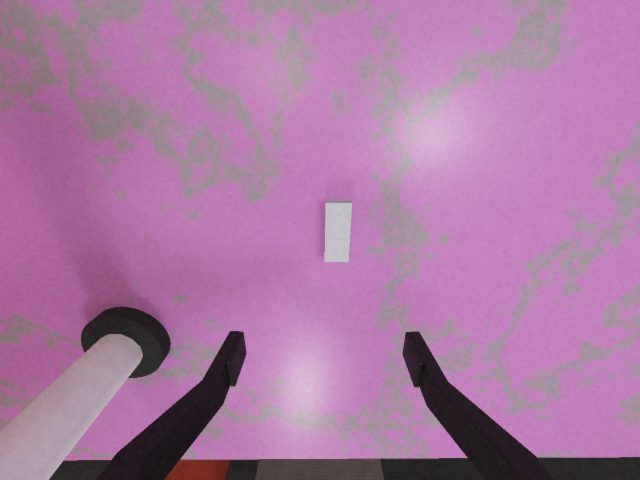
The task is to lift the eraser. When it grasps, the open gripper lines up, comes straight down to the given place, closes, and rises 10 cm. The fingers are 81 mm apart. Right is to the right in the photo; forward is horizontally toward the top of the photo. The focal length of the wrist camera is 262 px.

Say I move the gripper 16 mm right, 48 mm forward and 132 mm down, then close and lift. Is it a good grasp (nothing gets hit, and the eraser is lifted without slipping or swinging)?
No

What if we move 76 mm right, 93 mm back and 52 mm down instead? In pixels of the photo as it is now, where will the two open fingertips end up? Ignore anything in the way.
[366, 384] and [465, 385]

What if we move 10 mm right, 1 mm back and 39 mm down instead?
[276, 299] and [401, 300]

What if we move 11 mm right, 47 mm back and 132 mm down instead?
[295, 284] and [372, 284]

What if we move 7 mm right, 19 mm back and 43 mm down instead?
[275, 317] and [392, 317]

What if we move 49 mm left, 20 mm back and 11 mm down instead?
[169, 354] and [308, 354]

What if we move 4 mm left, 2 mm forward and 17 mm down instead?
[246, 317] and [388, 317]

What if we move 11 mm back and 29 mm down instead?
[260, 321] and [388, 321]

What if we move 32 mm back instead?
[251, 387] and [396, 388]
